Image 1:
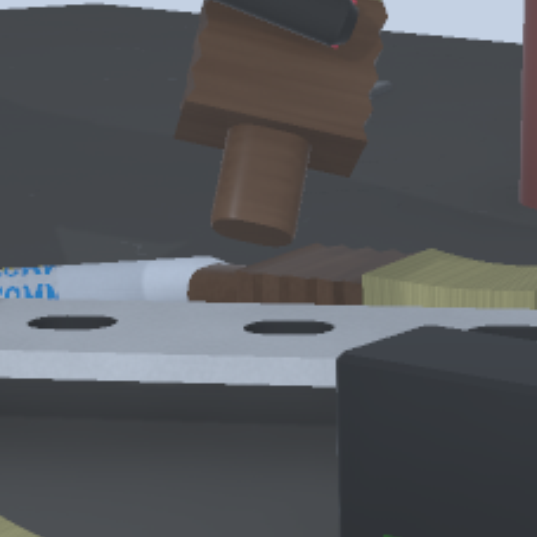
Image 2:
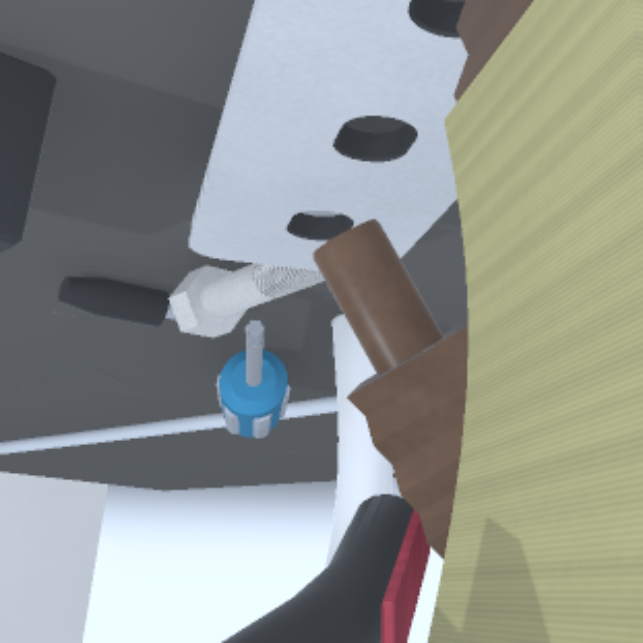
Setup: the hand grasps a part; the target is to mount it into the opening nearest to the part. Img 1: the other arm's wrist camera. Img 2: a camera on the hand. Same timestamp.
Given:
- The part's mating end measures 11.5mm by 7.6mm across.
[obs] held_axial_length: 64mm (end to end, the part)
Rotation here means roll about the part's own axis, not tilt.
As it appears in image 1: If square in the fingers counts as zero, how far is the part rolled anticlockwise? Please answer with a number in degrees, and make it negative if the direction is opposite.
7

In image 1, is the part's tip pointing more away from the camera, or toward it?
Toward

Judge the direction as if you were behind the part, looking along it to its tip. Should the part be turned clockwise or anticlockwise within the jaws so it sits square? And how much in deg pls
Anticlockwise, 7°
